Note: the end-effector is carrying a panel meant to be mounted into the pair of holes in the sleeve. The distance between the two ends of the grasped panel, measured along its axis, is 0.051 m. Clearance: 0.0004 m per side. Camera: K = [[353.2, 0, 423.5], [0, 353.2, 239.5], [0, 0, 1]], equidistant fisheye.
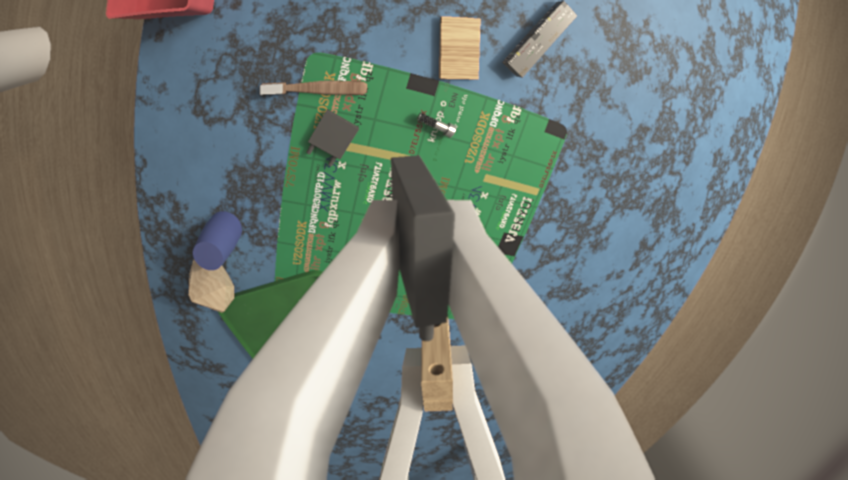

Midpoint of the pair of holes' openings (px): [435, 344]
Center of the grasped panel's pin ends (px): [417, 309]
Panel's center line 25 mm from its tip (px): [417, 254]
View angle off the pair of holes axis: 41.8°
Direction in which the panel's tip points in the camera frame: [-0.01, 0.82, 0.57]
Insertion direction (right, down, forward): [0.05, 0.85, 0.52]
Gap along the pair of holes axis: 25.6 mm
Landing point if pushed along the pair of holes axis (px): [421, 355]
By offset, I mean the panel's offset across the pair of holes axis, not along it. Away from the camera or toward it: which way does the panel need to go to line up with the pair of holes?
away
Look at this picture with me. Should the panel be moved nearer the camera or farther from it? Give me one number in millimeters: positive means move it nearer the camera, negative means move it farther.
-5.4 mm
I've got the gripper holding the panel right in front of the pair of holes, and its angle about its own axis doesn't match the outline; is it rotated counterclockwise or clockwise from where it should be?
It's rotated 12.7° counterclockwise from where it should be.
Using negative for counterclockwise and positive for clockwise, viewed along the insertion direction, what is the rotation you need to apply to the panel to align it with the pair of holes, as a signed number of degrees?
+12.7°
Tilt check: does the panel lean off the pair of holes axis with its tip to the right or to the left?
Left
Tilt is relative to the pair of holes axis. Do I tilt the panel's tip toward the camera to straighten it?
Yes.
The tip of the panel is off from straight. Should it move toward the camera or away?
toward
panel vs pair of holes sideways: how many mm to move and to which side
6.0 mm, right
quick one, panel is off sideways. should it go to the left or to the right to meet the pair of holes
to the right
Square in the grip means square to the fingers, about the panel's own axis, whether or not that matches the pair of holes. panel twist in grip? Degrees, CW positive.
-12.7°
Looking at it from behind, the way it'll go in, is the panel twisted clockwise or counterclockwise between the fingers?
counterclockwise
